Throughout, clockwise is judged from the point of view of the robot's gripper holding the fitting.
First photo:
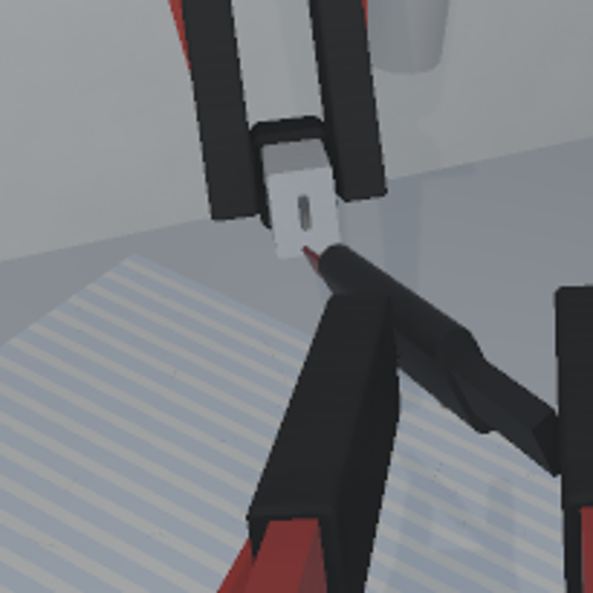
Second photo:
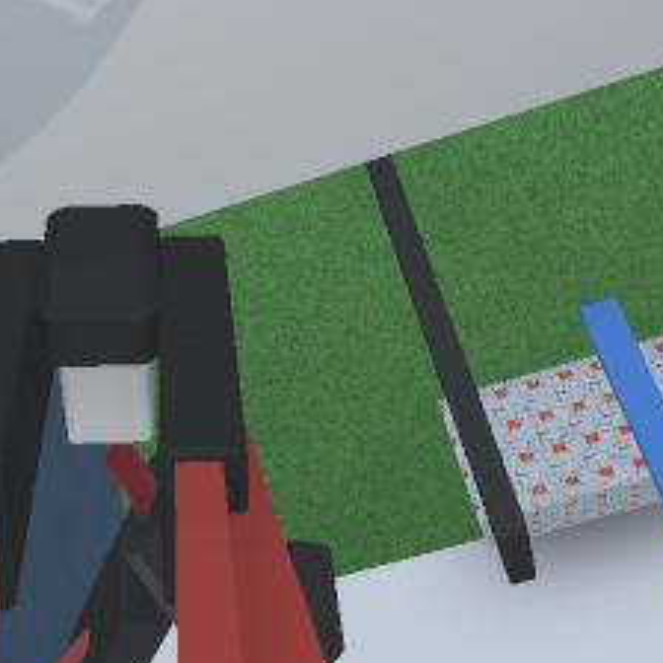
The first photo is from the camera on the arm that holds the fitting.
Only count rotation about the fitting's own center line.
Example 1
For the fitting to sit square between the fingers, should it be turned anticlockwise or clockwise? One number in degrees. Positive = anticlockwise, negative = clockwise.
-22

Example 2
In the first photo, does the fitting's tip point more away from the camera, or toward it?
away

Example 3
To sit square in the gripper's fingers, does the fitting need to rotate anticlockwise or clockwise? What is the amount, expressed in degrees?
22 degrees clockwise
